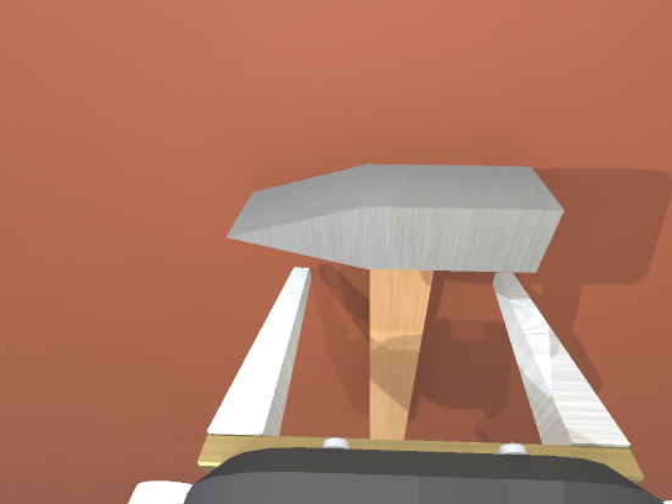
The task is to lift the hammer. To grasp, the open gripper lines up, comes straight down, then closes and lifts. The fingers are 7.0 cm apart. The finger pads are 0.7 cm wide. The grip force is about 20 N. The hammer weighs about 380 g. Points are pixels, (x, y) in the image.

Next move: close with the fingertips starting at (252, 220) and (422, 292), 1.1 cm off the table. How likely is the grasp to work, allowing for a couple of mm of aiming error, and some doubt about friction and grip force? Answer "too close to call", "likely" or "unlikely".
unlikely
